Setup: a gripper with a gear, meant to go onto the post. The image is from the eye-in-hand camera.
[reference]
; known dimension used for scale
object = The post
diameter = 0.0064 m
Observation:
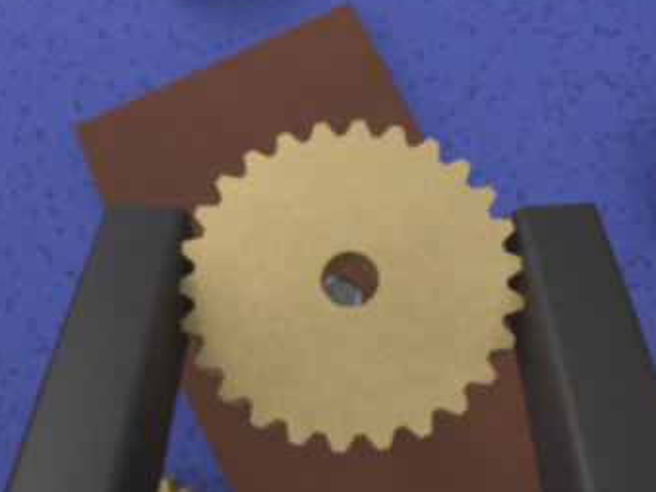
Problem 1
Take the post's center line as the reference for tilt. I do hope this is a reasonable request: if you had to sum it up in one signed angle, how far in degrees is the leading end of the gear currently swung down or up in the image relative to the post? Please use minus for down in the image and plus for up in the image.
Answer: -9°
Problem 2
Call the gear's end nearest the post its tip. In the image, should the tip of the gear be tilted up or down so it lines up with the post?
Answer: up
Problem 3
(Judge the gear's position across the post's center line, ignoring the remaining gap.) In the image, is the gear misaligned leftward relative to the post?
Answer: No
